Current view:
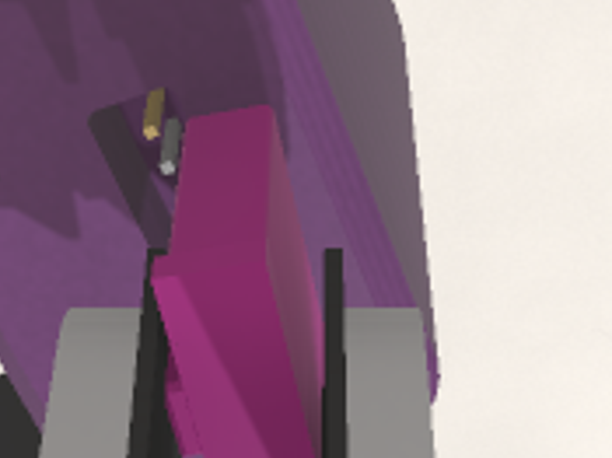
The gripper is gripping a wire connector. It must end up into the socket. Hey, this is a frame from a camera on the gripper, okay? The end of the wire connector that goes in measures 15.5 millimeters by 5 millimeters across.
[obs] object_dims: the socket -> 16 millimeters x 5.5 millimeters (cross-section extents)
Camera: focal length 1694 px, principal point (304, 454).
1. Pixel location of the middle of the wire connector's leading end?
(257, 228)

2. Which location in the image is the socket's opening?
(182, 215)

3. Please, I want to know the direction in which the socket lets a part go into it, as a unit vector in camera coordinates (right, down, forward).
[0.00, -0.62, 0.79]

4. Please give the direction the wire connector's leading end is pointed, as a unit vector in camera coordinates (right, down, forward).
[0.01, -0.61, 0.79]

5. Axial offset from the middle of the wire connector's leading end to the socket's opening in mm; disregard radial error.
2.3 mm

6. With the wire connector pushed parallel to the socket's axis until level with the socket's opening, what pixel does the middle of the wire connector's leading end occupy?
(258, 208)

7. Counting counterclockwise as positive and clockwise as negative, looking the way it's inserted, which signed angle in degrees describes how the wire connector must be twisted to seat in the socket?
9.0°

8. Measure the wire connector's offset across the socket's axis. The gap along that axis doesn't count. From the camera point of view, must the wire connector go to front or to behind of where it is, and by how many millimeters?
To behind, 0.9 mm

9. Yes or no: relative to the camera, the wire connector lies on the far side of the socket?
No

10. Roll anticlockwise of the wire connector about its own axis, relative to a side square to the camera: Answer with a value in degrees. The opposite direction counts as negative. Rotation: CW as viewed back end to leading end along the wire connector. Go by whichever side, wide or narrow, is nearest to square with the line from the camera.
15.1

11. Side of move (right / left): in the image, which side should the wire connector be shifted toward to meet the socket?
Left

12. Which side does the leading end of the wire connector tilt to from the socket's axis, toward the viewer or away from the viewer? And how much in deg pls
0.0 degrees
